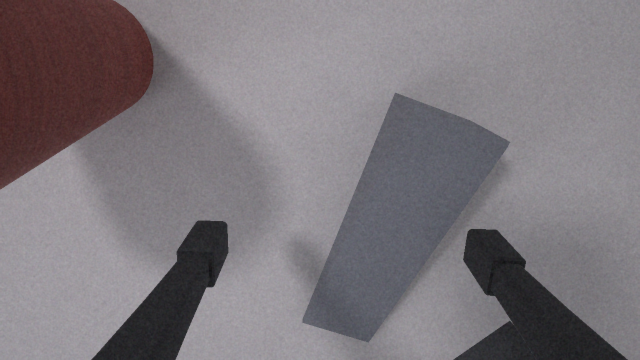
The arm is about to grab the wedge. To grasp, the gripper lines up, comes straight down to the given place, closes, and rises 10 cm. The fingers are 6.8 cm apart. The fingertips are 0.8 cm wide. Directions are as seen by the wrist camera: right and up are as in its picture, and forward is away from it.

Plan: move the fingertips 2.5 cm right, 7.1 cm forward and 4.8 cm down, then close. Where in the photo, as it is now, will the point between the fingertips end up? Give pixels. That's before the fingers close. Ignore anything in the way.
(391, 325)

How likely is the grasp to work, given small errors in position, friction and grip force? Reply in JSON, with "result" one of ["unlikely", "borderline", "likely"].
{"result": "unlikely"}

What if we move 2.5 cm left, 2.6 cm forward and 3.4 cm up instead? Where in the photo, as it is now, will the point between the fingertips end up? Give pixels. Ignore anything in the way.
(271, 133)

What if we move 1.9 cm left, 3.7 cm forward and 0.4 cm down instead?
(289, 238)

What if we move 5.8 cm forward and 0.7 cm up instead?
(338, 204)

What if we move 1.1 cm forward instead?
(344, 236)

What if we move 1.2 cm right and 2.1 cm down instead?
(388, 316)

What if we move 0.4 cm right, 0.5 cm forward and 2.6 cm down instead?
(360, 325)
